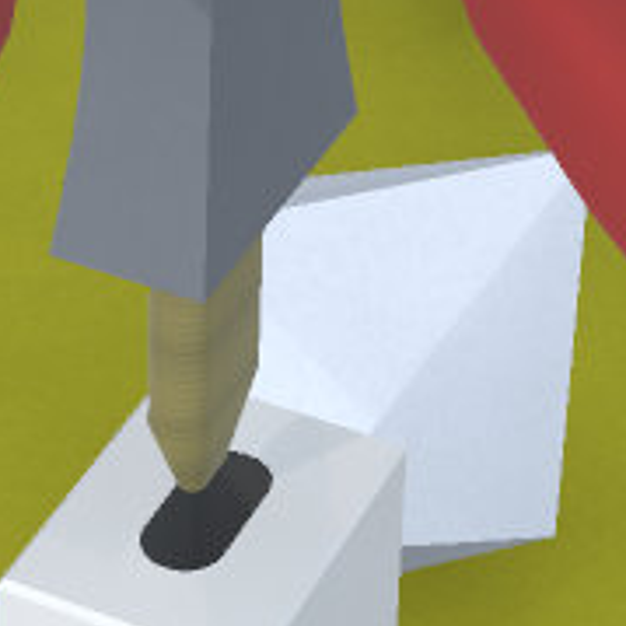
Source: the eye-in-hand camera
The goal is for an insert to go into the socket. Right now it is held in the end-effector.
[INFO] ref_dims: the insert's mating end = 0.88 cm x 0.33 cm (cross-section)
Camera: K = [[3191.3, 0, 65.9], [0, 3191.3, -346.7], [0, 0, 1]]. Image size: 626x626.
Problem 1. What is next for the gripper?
It's lined up and straight, so push it straight in.
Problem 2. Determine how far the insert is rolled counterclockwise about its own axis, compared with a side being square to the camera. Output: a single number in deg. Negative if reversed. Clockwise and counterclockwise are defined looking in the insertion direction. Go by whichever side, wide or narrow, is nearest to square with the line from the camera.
-25
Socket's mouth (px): (206,509)
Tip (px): (202,468)
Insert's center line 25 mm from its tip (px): (212,52)
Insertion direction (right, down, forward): [0.00, 0.91, 0.42]
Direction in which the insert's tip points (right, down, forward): [0.00, 0.91, 0.42]
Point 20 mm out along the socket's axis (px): (214,184)
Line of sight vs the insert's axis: 51°
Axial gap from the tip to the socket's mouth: 2.4 mm
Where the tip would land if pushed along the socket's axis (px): (201,506)
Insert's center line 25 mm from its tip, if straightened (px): (211,52)
